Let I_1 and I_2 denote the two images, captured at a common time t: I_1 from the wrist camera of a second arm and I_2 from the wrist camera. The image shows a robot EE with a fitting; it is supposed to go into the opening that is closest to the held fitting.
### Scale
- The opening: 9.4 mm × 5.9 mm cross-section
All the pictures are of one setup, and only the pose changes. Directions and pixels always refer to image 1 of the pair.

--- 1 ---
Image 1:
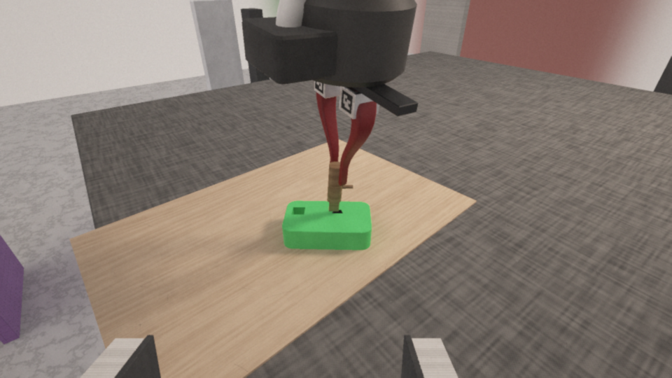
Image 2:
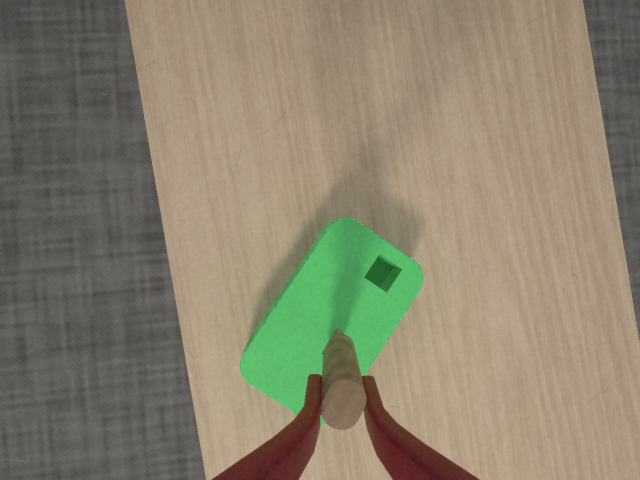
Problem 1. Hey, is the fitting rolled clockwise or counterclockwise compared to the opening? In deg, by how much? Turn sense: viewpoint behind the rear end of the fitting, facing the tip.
7.6 deg counterclockwise

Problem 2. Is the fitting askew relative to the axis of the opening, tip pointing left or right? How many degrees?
3.6 deg left

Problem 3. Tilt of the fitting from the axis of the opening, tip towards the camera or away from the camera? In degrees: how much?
5.6 deg away
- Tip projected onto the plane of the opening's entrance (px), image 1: [333, 212]
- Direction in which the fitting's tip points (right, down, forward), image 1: [-0.05, 0.78, 0.62]
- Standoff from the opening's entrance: 3.3 mm

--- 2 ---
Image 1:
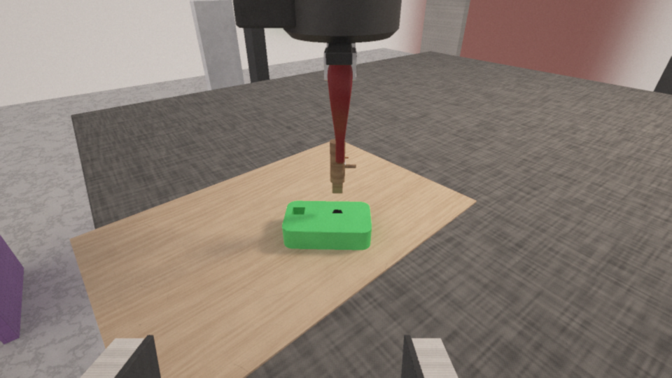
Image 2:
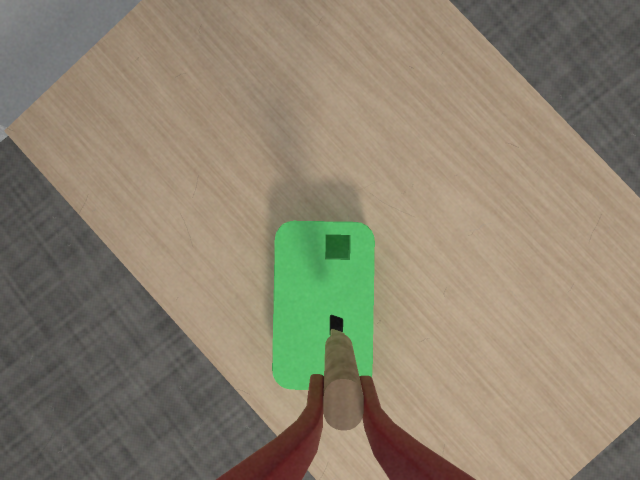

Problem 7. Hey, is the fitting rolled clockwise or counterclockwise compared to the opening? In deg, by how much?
0.0 deg

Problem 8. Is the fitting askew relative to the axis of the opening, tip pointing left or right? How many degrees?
0.0 deg

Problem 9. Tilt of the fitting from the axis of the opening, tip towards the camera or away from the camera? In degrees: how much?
0.0 deg
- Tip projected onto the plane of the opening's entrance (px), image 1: [337, 211]
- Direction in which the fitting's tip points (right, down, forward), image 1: [0.01, 0.84, 0.54]
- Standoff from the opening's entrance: 21.0 mm
